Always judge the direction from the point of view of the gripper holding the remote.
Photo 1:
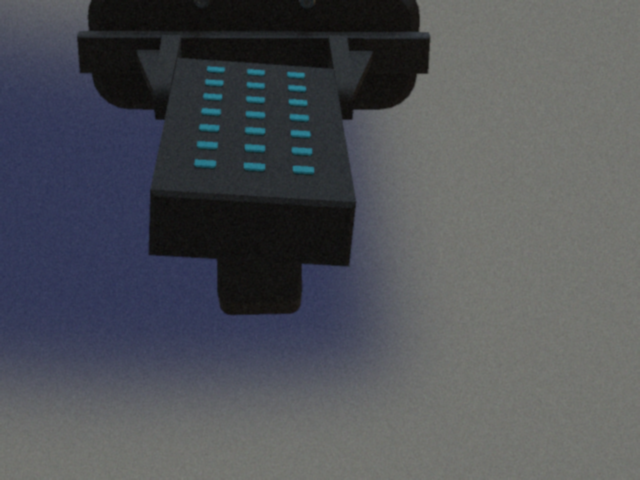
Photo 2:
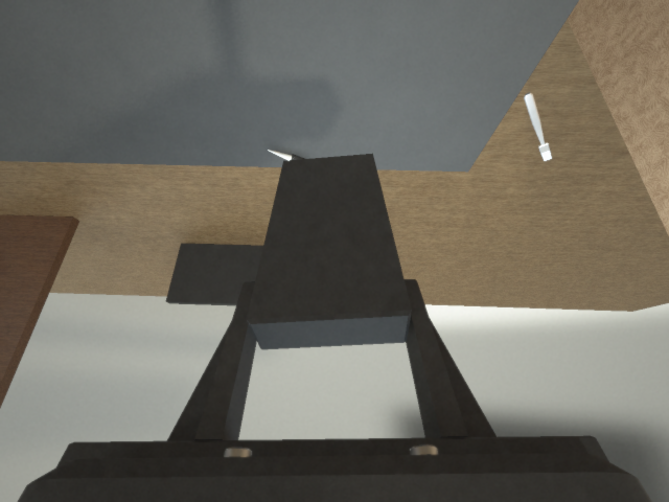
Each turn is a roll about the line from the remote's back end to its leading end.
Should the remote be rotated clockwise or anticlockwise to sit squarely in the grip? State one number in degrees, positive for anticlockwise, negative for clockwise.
-4.0
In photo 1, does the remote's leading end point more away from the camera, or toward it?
Toward
